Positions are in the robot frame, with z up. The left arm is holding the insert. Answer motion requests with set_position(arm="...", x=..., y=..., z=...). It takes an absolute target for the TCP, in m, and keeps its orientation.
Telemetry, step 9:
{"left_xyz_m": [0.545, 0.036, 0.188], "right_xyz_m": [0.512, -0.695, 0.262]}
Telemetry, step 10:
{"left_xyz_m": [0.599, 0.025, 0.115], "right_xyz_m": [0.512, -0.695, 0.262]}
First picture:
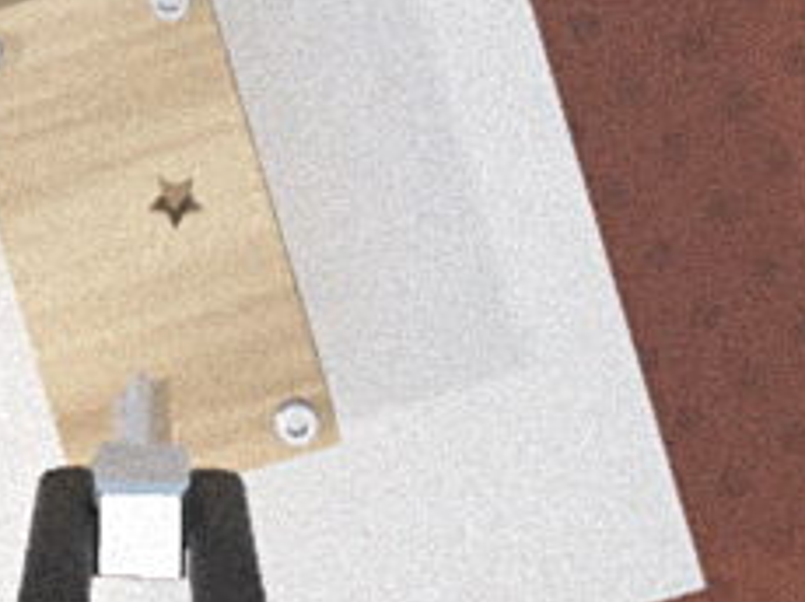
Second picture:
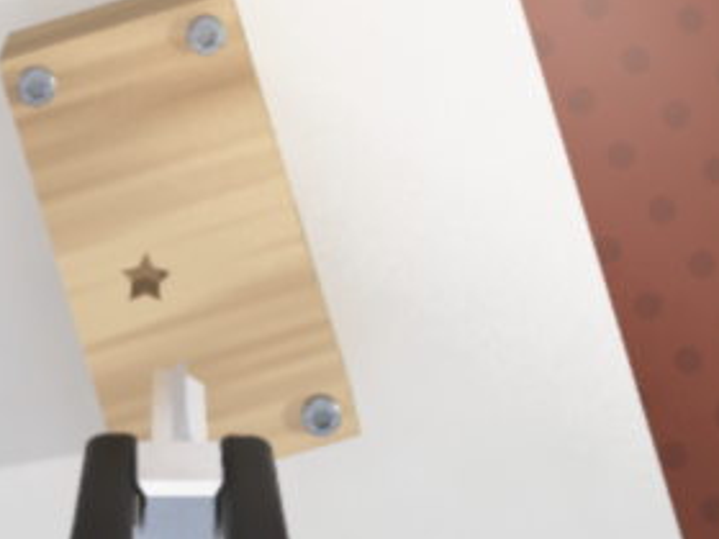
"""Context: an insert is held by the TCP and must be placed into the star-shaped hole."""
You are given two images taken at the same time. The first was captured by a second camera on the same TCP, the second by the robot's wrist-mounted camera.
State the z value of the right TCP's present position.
0.262 m
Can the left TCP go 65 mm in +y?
set_position(arm="left", x=0.599, y=0.090, z=0.115)
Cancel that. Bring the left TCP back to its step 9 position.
set_position(arm="left", x=0.545, y=0.036, z=0.188)
